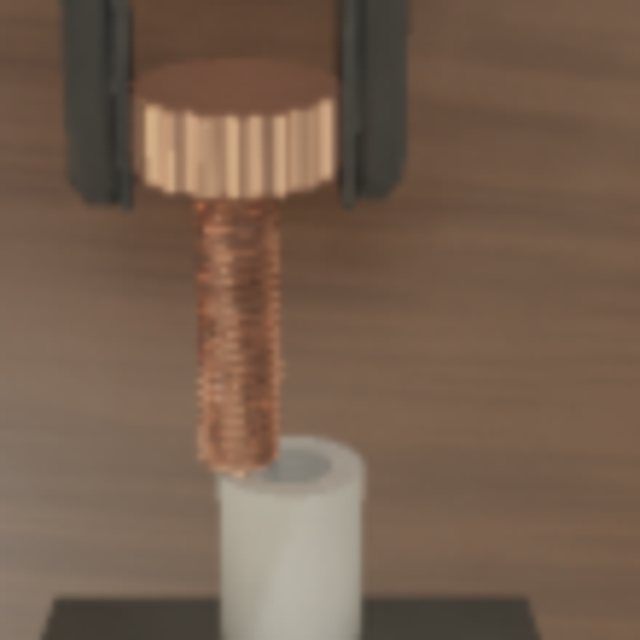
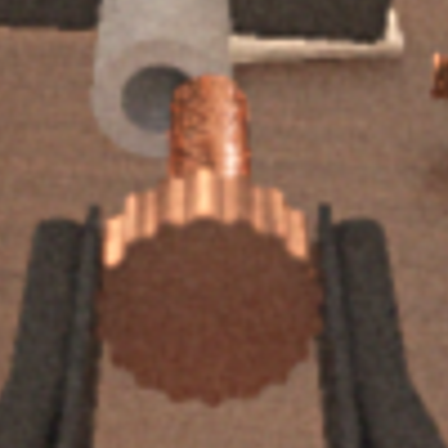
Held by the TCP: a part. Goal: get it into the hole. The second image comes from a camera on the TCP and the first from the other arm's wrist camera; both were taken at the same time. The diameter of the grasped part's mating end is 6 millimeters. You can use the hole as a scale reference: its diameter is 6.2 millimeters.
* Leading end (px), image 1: x=241, y=455
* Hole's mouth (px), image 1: x=290, y=465
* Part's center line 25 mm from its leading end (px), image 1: x=236, y=131
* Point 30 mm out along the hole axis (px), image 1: x=290, y=63
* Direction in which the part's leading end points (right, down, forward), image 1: [0.00, 0.93, 0.37]
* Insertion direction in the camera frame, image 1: [0.00, 0.96, 0.29]
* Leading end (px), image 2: x=208, y=107
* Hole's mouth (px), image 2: x=160, y=99
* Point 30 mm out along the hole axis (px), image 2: x=147, y=352
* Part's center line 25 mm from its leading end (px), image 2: x=208, y=285
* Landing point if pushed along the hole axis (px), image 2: x=208, y=101
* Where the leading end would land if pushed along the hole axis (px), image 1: x=241, y=465
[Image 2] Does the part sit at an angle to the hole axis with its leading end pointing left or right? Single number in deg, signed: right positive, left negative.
-0.1
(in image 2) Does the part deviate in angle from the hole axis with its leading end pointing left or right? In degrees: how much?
Left, 0.1°
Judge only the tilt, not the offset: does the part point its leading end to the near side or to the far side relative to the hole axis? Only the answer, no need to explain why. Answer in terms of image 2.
Far side
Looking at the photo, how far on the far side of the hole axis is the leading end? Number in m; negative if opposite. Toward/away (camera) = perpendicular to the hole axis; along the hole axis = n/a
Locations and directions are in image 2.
0.0000
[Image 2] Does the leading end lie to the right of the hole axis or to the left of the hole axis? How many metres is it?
Right, 0.0037 m
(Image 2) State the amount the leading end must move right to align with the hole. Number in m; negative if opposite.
-0.0037
